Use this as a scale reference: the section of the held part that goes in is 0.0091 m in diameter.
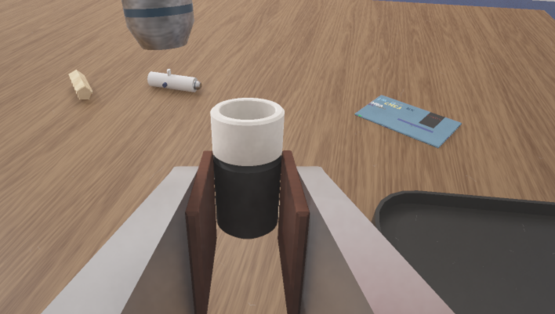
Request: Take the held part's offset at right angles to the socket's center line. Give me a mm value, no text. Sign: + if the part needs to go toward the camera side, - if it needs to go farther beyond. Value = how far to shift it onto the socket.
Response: -2
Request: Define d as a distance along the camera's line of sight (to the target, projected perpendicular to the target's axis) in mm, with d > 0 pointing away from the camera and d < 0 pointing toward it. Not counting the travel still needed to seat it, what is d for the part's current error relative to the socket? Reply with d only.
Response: -2
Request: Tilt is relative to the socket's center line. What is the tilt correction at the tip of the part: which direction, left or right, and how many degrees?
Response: Left, 3°
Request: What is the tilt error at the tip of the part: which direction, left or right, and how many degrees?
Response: Right, 3°
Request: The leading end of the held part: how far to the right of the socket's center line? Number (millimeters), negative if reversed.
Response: -12
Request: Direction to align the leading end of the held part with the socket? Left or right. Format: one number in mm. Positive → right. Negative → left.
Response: 12
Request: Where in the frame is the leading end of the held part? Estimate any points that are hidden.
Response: (164, 45)
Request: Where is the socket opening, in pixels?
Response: (247, 109)
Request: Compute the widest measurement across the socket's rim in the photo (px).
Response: 56
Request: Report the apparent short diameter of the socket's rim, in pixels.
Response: 20
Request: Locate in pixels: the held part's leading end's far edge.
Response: (166, 41)
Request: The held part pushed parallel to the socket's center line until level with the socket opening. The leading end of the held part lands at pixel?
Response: (173, 117)
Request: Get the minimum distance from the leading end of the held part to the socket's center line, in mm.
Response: 12
